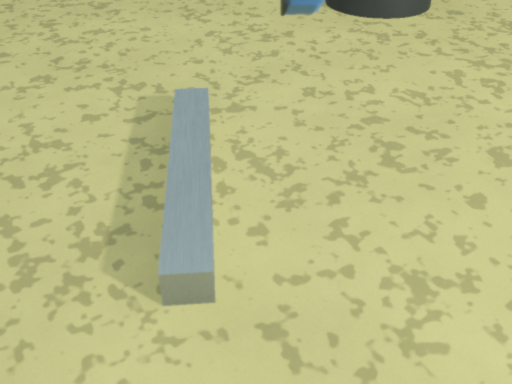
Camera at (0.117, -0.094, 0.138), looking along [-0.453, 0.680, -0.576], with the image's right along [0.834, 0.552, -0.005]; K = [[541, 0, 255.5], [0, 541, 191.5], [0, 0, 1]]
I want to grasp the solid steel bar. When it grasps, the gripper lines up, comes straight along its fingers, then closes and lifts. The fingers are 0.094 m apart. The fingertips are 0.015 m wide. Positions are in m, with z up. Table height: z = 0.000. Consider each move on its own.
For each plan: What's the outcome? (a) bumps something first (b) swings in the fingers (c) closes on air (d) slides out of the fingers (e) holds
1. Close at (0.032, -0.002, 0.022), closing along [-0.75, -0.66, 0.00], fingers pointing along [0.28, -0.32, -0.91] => c
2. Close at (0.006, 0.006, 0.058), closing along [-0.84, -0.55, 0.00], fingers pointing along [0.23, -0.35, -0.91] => c
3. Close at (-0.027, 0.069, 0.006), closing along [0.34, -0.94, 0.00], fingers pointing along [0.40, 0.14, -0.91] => a
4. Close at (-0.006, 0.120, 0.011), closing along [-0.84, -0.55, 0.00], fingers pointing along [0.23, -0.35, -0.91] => a
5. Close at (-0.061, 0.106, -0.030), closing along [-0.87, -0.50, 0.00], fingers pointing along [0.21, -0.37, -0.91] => a
